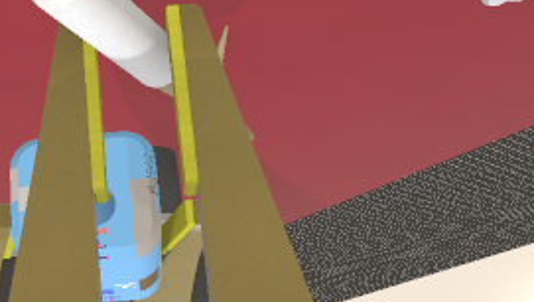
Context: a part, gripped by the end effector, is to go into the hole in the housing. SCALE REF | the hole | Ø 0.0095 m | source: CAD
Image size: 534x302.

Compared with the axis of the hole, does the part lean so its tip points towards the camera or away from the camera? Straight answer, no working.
Away
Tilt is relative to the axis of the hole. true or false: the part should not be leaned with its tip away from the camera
true
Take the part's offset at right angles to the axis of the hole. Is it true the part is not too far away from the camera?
No
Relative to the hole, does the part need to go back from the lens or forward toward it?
Forward toward the lens, 16.1 mm.
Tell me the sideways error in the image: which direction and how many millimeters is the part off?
Right, 32.7 mm
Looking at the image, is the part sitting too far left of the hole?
No
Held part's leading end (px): (251, 136)
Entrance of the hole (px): (93, 204)
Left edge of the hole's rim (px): (70, 203)
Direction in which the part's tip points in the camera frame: [0.48, 0.29, 0.83]
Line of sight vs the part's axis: 25°
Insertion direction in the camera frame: [0.07, 0.37, 0.93]
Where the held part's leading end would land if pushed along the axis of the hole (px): (250, 139)
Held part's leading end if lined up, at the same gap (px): (92, 201)
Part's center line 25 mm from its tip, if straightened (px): (264, 89)
